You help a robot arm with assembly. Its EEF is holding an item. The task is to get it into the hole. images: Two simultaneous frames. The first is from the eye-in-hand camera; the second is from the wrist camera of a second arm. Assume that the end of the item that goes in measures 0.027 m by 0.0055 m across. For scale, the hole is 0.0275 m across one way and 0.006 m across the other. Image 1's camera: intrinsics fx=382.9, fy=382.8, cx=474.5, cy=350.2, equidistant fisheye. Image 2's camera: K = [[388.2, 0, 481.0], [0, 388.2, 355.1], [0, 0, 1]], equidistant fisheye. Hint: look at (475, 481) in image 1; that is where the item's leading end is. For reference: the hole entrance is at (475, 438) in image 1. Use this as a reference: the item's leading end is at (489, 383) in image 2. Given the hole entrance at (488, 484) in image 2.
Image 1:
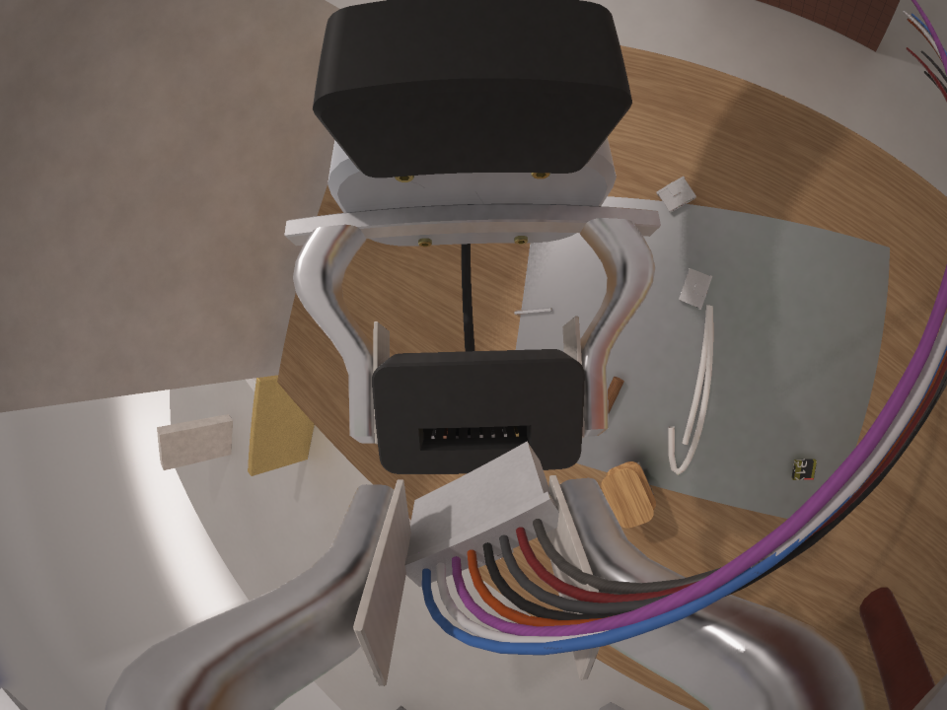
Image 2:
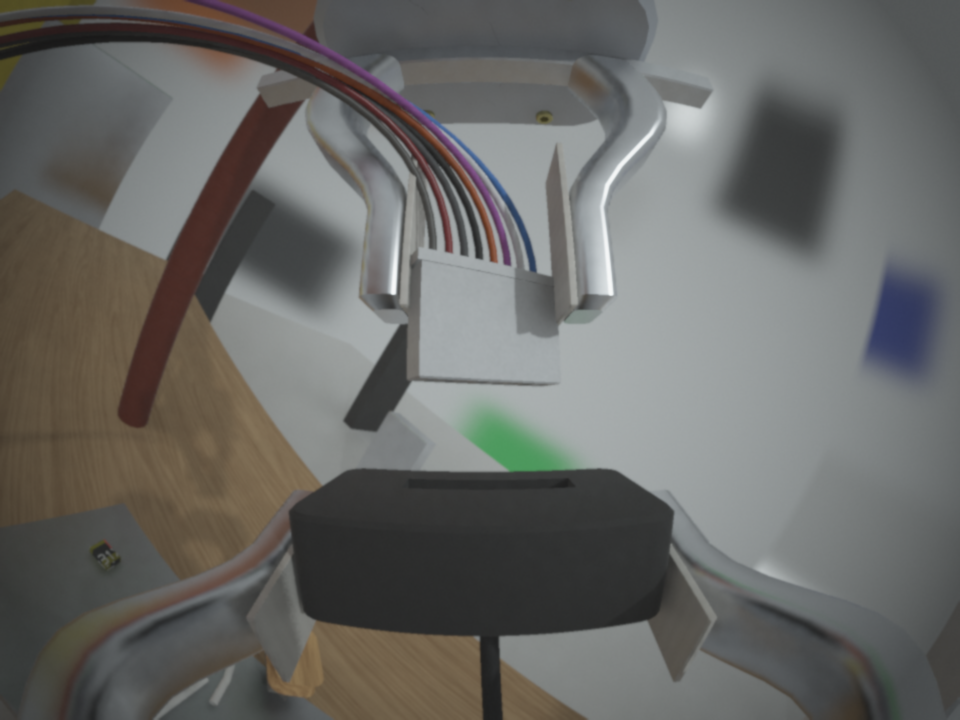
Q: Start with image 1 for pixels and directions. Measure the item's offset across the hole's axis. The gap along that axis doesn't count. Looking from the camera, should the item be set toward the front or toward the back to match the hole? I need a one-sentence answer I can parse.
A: It should be set toward the front.

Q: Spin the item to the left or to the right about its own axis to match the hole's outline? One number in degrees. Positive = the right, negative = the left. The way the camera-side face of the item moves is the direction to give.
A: 30

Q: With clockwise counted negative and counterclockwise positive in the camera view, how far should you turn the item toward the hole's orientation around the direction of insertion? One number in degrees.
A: -30°

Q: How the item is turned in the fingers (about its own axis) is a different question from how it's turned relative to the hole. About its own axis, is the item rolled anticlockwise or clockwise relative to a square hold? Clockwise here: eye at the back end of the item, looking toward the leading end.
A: anticlockwise

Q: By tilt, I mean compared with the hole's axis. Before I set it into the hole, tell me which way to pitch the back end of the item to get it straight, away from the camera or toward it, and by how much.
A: Toward the camera by 6°

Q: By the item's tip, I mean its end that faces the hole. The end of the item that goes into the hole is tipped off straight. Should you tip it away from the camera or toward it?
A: away

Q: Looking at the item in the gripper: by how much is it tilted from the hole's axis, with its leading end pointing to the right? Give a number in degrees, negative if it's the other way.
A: -1

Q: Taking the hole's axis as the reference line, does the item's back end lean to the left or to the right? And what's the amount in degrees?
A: right, 1 degree
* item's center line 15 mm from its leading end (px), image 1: (478, 528)
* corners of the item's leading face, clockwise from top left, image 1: (415, 499), (526, 440), (539, 460), (429, 516)
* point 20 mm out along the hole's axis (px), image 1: (476, 476)
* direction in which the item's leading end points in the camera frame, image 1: [-0.03, -0.25, 0.97]
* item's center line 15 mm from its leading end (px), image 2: (487, 296)
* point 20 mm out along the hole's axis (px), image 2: (489, 361)
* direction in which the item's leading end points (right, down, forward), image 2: [0.01, 0.99, -0.17]
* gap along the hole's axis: 17 mm
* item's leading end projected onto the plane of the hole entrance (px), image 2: (489, 480)
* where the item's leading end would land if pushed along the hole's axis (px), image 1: (475, 450)

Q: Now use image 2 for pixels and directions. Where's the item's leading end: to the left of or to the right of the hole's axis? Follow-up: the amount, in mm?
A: 0 mm

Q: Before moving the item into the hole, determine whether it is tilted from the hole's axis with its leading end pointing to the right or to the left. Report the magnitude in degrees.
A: right, 1 degree
